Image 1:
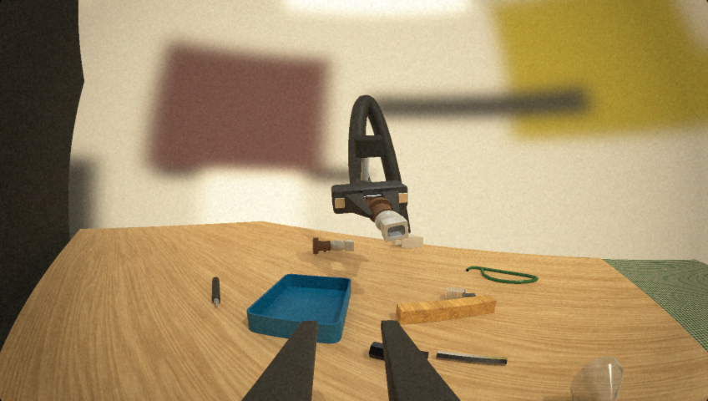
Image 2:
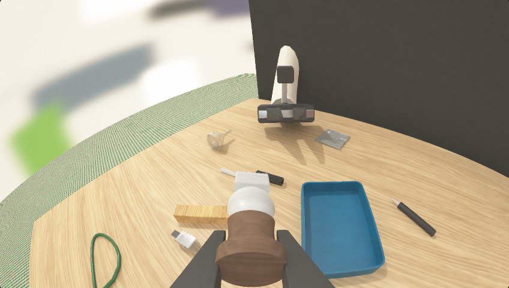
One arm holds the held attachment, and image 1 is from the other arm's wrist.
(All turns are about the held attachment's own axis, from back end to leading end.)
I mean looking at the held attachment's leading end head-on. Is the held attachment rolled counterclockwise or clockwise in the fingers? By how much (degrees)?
Counterclockwise, 5.4°

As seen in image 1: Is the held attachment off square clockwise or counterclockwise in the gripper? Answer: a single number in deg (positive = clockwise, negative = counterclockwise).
-5.4

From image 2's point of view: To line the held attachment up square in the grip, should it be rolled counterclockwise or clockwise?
Counterclockwise

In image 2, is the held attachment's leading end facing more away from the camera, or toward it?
Away
